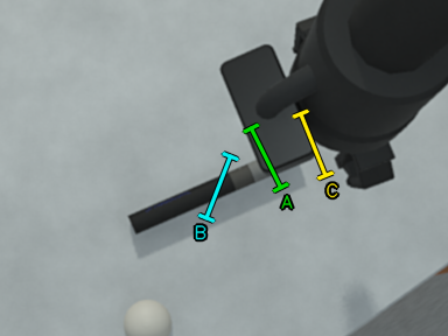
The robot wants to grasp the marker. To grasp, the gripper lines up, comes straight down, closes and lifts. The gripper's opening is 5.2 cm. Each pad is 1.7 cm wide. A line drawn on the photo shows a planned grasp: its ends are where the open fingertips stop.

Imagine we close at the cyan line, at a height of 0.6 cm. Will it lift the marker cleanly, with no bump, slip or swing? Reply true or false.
true
